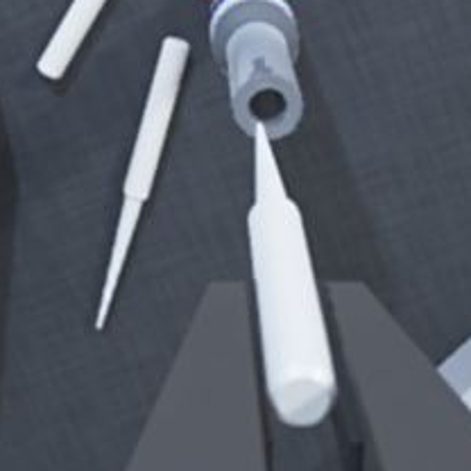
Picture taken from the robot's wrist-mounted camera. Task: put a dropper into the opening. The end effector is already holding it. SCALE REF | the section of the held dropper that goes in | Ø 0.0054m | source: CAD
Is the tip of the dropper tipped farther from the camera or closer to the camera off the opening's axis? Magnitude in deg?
0.0°

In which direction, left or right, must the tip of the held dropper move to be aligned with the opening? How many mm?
Right, 2.3 mm

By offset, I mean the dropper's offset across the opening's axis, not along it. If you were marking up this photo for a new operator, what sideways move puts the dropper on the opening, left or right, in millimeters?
Right, 2.3 mm

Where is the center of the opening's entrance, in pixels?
[267, 107]

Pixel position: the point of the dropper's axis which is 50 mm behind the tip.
[275, 225]

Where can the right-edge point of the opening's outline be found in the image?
[287, 104]

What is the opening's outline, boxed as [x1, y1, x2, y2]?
[247, 88, 287, 126]

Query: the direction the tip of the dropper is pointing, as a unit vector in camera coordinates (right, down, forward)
[0.00, -0.27, 0.96]

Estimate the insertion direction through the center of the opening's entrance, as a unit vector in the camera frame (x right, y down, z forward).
[0.00, -0.27, 0.96]

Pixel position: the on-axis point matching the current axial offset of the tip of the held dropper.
[272, 130]

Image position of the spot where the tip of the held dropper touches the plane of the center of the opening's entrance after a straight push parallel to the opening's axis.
[255, 104]
